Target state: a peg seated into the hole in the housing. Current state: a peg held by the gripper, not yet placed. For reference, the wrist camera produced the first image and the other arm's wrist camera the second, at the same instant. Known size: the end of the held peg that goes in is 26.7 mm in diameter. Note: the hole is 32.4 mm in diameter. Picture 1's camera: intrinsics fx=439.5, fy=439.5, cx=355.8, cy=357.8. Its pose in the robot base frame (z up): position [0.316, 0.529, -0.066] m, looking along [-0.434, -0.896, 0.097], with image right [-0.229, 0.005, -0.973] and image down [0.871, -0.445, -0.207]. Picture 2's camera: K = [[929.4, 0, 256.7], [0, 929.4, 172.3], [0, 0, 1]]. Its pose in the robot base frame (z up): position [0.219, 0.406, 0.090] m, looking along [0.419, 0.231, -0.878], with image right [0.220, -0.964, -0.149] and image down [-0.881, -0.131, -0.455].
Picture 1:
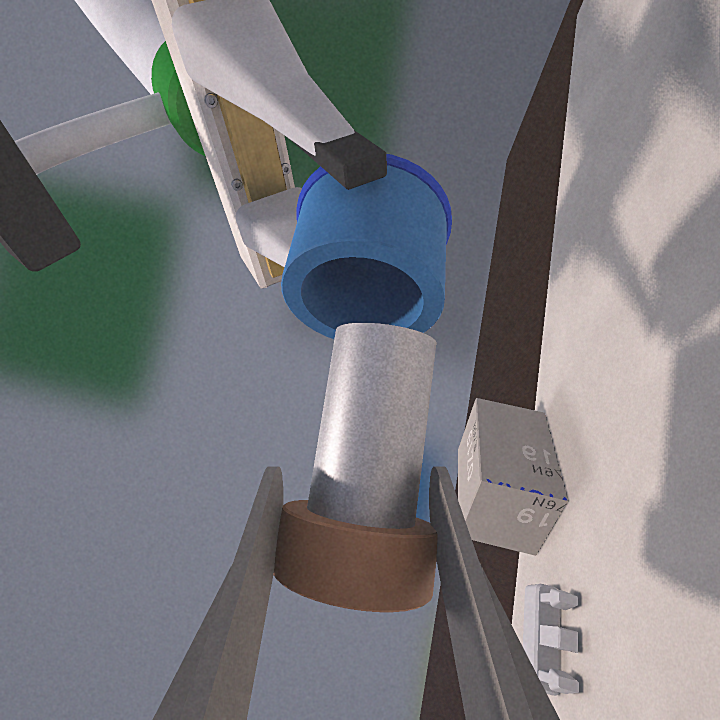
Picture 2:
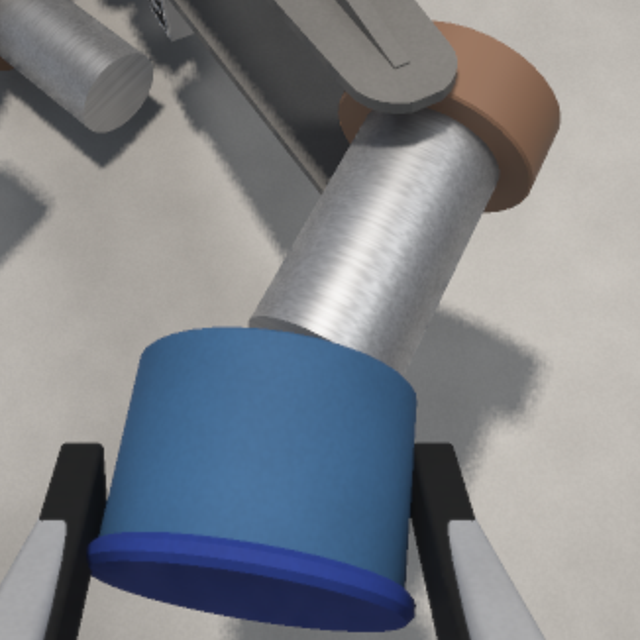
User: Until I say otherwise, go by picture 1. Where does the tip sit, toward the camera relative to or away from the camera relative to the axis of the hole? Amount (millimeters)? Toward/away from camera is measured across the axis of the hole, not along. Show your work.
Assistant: Picture 1: tip at (385, 337), hole at (361, 301)
Picture 2: tip at (318, 361), hole at (276, 383)
Let g be the gap along the axis, d the offset away from picture 1's camera, and s the offset to the right in picture 1
s ≈ 7.6 mm
In picture 1 it looks 8.5 mm out along the axis: 0.78 g + 0.62 d - 0.03 s = 8.5
In picture 2 it looks 6.3 mm across the axis (right is positive): 0.98 d + 0.18 s = 6.3
Solving: g = 7.2 mm, d = 5.0 mm
Final answer: Away, 5.0 mm
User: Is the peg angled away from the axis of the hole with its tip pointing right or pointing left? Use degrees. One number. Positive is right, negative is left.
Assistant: 1
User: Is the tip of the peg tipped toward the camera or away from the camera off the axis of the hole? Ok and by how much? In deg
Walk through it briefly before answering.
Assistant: If it were straight, the peg would be seen about 56° from end-on
It's seen about 76° from end-on
Its tail end leans 76 - 56 = 20° away from the camera, so its tip points toward the camera
Final answer: Toward, 20°
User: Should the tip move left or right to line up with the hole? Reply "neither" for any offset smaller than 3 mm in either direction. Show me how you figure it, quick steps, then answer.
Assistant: Tip at (385, 337), hole at (361, 301)
Gap along the axis ≈ 7.1 mm
Pushed straight in, it lands at (388, 316)
Its miss has a component of 28.2 px right
Scale that way ≈ 3.72 px/mm
Offset = 28.2 / 3.72 = 7.6 mm
Final answer: Left
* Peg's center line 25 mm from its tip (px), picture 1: (372, 432)
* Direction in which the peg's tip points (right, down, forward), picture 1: [0.15, -0.97, 0.18]
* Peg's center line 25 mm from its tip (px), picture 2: (383, 239)
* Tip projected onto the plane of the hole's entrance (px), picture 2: (313, 403)
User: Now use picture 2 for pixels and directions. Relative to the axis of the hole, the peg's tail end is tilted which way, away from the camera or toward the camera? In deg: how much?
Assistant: Toward, 5°
